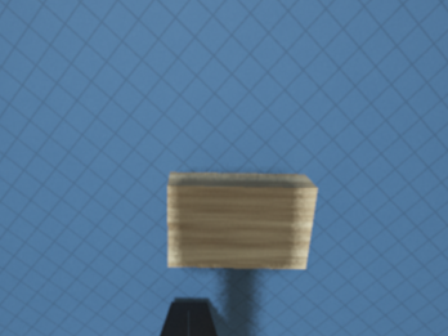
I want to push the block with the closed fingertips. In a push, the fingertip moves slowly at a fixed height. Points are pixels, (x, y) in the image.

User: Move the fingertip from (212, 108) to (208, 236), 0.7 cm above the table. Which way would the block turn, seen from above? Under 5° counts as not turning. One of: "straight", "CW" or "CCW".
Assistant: CCW
